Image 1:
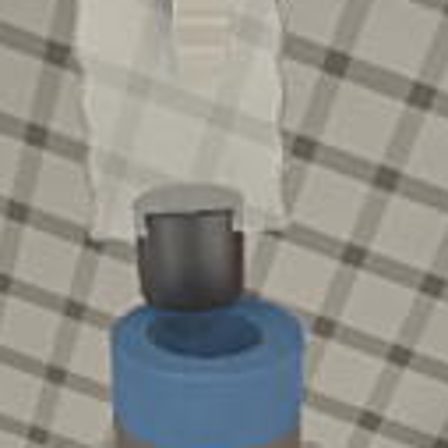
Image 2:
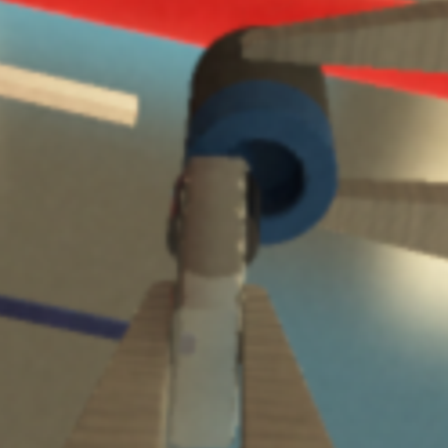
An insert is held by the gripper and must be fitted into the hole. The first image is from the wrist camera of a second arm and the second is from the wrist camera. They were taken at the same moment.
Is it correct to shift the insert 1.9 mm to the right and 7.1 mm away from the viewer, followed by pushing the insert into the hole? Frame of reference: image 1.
Not yet. That move goes the wrong way. Swing the insert's rear end 2.3° to the right, pivoting on its tip. Move the insert 1.9 mm to the right and 7.1 mm toward the viewer. Then guide it straight in.
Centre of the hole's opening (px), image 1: x=207, y=331
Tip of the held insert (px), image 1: x=192, y=291
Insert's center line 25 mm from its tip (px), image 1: x=182, y=106
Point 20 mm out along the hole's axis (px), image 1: x=206, y=182
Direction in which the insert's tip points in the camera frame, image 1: [0.04, 0.88, 0.48]
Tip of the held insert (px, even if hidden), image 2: x=216, y=195
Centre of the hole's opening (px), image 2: x=260, y=180
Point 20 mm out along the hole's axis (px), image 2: x=261, y=246
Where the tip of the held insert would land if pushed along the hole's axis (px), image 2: x=216, y=187
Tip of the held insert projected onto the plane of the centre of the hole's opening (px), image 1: x=193, y=308

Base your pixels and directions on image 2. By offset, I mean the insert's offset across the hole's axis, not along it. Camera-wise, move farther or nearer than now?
Nearer

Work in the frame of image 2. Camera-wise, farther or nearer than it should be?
Farther
